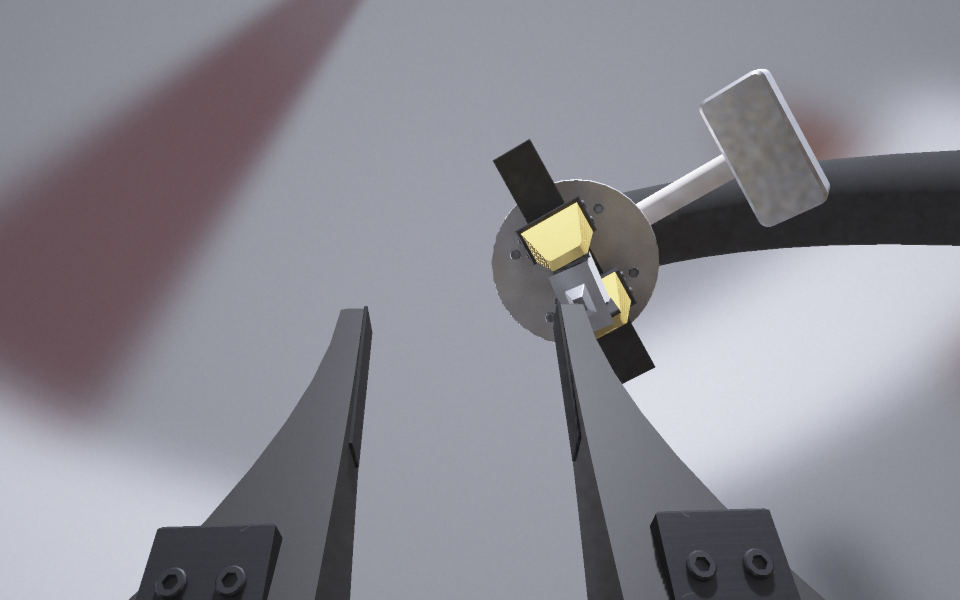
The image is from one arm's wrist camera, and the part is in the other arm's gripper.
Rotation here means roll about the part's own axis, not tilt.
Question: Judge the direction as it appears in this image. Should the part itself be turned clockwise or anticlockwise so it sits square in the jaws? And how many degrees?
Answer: 5.0 degrees anticlockwise
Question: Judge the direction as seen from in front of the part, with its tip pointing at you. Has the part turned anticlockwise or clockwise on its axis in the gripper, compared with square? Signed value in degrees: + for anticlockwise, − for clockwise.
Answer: -5.0
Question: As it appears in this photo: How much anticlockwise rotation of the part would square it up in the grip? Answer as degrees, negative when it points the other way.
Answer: 5.0
